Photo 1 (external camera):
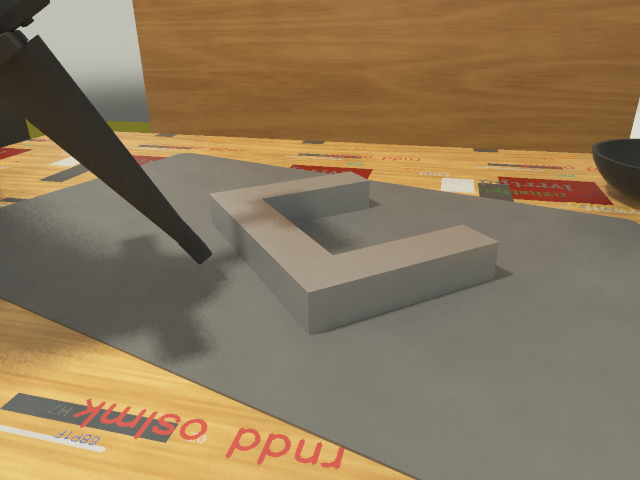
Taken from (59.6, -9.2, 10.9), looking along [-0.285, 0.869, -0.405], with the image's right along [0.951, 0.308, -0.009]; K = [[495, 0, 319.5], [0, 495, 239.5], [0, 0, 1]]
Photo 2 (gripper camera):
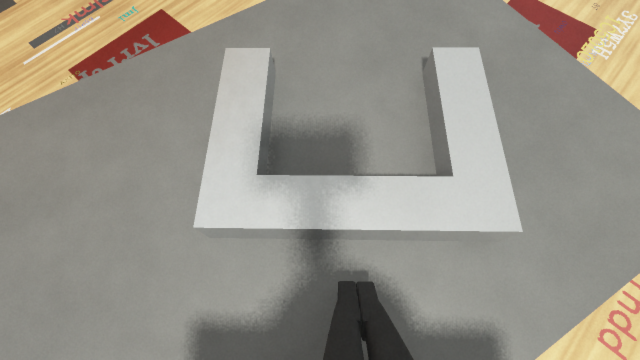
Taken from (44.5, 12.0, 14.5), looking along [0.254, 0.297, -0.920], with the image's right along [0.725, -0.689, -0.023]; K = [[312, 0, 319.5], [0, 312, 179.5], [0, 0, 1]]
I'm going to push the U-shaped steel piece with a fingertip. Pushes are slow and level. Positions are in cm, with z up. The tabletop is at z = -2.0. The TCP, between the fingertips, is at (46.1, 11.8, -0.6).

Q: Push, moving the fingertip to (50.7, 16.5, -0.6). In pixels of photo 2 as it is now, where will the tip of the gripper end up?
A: (351, 160)

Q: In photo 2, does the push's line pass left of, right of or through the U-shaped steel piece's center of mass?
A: Through it

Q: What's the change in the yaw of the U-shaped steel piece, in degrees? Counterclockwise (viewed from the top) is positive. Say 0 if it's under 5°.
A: 0
